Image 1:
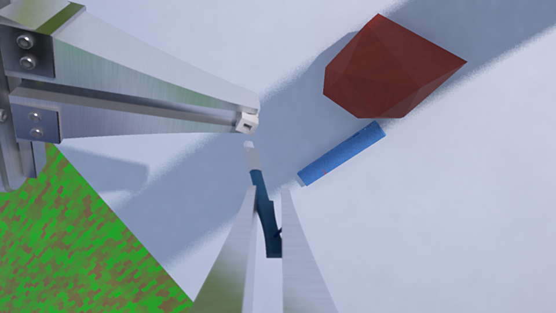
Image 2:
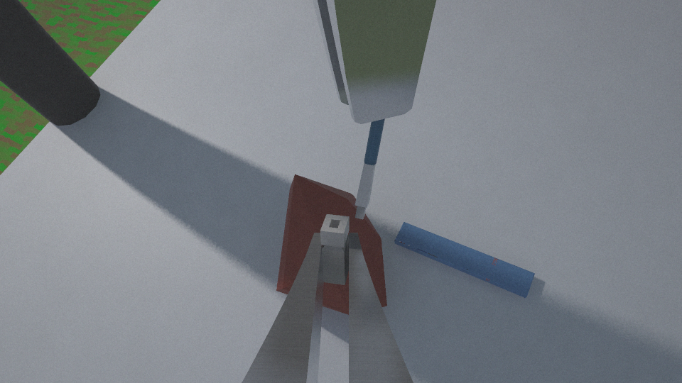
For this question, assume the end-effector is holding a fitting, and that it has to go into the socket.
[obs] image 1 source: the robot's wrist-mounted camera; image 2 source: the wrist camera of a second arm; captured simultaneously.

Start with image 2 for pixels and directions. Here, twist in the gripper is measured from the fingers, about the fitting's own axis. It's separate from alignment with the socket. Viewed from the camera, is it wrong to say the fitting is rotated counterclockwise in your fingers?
Yes
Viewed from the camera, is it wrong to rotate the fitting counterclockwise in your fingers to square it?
No
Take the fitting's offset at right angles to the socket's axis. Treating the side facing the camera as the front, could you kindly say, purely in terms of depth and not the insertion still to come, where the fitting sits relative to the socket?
Behind it
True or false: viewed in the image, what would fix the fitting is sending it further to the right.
False
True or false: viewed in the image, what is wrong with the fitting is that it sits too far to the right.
True
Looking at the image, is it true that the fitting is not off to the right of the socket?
No
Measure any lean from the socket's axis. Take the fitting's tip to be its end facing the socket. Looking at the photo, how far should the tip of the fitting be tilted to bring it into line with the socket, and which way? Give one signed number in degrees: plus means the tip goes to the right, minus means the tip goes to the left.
10°
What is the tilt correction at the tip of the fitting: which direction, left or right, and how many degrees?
Right, 10°
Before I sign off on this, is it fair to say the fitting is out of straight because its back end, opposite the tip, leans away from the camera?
Yes
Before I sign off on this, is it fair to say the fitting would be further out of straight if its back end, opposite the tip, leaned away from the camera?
Yes
